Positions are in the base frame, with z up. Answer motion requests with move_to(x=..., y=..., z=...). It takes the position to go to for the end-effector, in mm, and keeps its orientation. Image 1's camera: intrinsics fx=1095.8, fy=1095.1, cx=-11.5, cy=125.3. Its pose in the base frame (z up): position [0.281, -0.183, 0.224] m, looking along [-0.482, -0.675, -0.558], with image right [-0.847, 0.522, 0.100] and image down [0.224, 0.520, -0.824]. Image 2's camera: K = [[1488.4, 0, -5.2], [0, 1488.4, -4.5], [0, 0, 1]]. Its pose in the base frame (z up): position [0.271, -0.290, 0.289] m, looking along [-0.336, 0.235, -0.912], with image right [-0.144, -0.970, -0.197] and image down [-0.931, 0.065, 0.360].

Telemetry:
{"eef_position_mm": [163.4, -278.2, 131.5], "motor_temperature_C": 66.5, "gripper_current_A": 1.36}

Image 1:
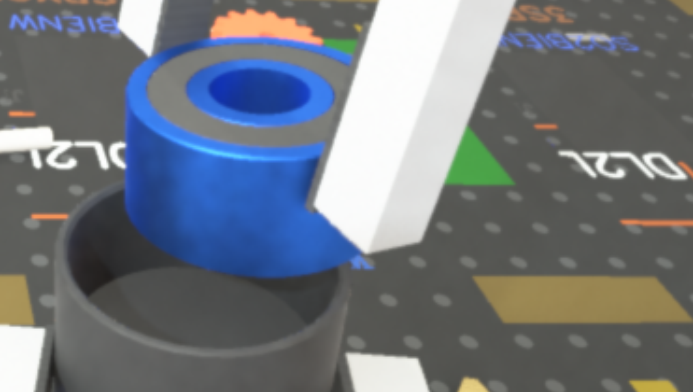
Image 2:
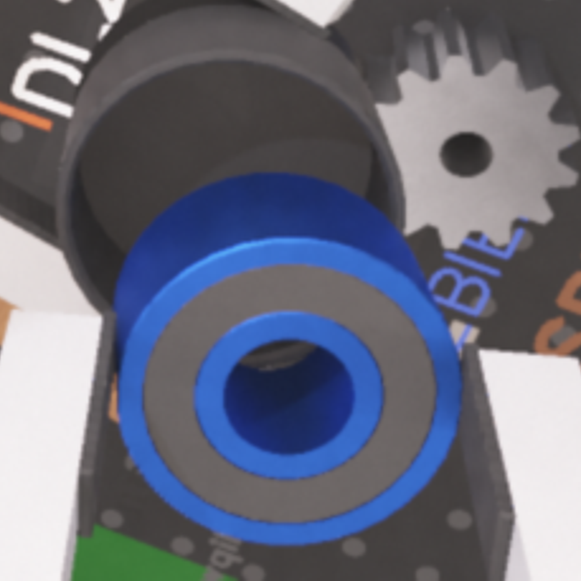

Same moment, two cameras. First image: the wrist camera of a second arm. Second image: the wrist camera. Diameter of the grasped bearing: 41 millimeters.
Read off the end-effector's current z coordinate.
131.5
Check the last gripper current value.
1.36 A
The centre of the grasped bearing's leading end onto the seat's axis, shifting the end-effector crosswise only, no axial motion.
move_to(x=177.3, y=-274.2, z=130.6)
